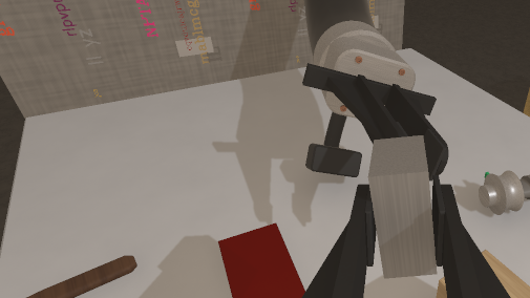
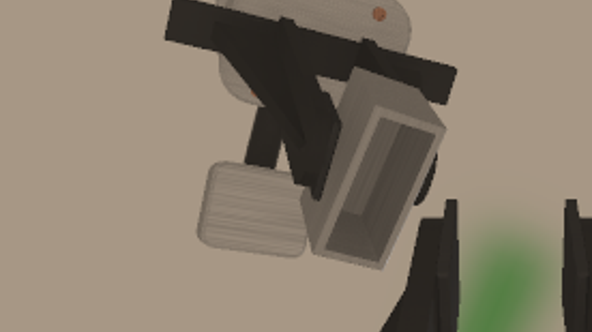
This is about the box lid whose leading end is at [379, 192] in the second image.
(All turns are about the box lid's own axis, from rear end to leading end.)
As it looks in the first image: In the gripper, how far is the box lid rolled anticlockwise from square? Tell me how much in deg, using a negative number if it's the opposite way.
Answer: 6.0

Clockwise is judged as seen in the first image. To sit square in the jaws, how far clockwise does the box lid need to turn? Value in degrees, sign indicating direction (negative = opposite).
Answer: 6.0
